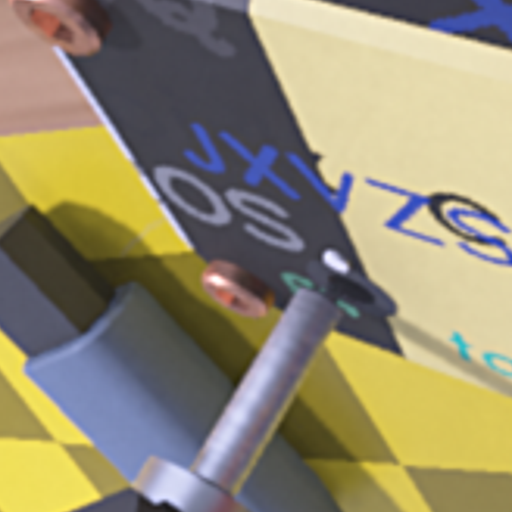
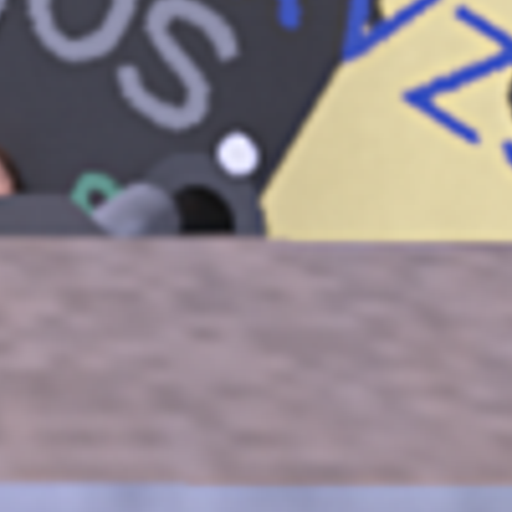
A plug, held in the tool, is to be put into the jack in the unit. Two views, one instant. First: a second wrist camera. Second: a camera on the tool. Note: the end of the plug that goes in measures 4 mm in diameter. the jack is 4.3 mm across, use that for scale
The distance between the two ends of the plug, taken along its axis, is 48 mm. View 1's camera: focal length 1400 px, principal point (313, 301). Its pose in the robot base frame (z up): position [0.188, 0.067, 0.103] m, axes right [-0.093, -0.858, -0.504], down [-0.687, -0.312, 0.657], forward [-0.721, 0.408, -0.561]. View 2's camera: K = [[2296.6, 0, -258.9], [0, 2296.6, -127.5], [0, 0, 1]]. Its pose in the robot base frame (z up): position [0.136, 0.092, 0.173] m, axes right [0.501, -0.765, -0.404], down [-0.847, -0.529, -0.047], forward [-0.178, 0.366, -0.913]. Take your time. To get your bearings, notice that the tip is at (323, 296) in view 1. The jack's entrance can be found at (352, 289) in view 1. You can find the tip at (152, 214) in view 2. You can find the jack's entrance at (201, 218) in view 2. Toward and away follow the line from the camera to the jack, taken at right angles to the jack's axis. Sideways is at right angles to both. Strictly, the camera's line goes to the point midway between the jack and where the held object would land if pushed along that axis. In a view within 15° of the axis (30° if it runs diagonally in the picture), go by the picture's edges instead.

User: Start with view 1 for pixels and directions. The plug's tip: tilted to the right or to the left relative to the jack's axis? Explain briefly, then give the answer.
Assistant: Tip at (323, 296)
10 mm back along its center line: (260, 402)
If it were straight, that would be at (265, 404)
The difference has a component of 5.5 px to the left
At about 12.9 px/mm, that's 5.5 / 12.9 = 0.4 mm
Its rear end leans asin(0.4 / 10) = 2° that way, so its tip points to the right
=> Right

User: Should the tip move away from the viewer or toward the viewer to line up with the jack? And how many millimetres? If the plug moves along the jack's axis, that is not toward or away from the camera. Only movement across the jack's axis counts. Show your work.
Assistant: View 1: tip at (323, 296), jack at (352, 289)
View 2: tip at (152, 214), jack at (201, 218)
Let g be the gap along the axis, d the offset away from view 1's camera, and s the offset to the right in view 1
s ≈ -1.7 mm
In view 1 it looks 1.6 mm out along the axis: 0.94 g + 0.33 d = 1.6
In view 2 it looks 1.9 mm out along the axis: 0.51 g + 0.85 d + 0.15 s = 1.9
Solving: g = 1.0 mm, d = 1.9 mm
=> Toward, 1.9 mm

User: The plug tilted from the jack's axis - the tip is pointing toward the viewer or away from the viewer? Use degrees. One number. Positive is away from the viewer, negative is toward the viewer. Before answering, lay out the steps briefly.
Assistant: If it were straight, the plug would be seen about 72° from end-on
It's seen about 75° from end-on
Its rear end leans 75 - 72 = 3° away from the viewer, so its tip points toward the viewer
=> -3

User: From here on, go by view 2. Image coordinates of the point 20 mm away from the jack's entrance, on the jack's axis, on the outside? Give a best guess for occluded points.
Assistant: (53, 351)

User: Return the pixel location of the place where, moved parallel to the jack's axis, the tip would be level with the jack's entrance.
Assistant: (159, 208)

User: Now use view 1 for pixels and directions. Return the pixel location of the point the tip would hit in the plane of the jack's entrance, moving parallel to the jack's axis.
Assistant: (329, 286)

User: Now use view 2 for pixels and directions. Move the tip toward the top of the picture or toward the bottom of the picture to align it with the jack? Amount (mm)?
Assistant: Down, 2.0 mm

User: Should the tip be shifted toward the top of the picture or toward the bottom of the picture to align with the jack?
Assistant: Down
